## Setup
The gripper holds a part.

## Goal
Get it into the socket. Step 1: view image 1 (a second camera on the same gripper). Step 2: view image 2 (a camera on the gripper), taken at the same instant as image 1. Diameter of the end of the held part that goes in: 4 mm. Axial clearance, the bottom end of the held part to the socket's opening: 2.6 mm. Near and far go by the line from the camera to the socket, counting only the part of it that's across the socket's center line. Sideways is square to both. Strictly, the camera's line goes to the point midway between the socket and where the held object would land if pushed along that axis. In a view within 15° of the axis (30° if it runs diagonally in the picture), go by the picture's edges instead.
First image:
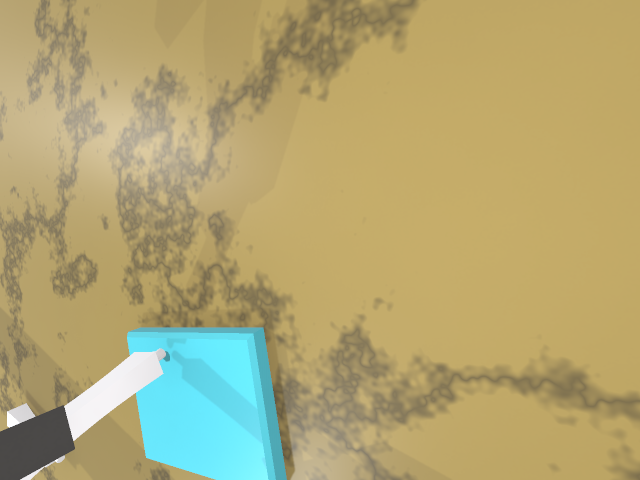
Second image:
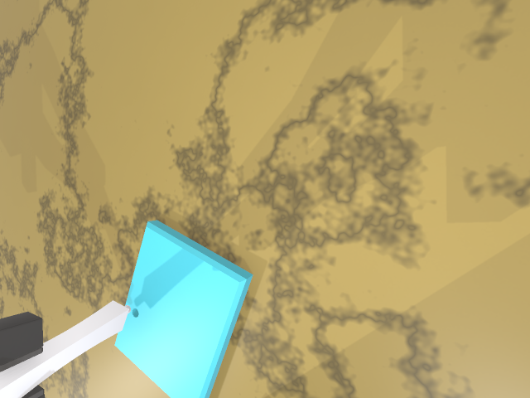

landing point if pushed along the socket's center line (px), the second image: [132, 306]
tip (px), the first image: [162, 352]
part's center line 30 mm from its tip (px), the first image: [82, 412]
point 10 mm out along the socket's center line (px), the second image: [115, 322]
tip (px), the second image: [127, 309]
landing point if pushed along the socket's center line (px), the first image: [168, 349]
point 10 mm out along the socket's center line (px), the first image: [142, 368]
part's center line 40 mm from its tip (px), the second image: [35, 366]
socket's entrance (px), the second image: [135, 312]
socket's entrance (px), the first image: [166, 356]
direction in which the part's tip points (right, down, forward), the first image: [0.32, -0.26, 0.91]

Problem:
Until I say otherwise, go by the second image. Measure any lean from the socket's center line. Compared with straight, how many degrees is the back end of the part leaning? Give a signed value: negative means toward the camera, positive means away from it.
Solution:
-11°

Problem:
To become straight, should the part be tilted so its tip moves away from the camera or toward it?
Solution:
It should be tilted so its tip moves toward the camera.

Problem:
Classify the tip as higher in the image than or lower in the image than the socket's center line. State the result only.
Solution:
higher

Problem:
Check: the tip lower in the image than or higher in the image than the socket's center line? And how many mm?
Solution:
higher, 3 mm
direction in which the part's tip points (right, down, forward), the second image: [0.19, -0.02, 0.98]

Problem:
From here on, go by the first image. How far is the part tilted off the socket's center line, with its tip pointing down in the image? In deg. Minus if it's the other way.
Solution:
-12

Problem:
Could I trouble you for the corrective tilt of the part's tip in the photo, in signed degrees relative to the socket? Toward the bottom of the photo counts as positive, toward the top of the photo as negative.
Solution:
+12°
